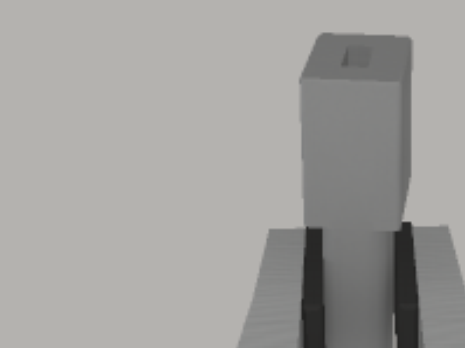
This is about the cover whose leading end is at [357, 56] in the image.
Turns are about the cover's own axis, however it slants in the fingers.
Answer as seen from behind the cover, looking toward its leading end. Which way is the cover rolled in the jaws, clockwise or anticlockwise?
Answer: Anticlockwise
